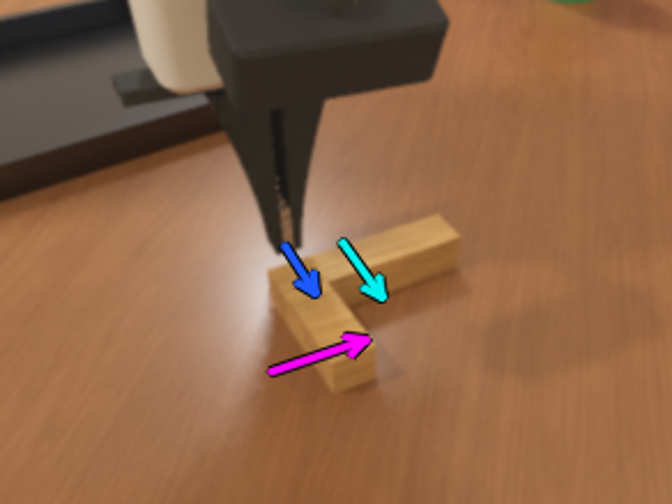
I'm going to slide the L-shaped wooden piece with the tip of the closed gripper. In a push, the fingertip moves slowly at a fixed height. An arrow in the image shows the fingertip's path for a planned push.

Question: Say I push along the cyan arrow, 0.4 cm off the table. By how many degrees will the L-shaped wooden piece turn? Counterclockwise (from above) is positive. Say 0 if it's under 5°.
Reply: -16
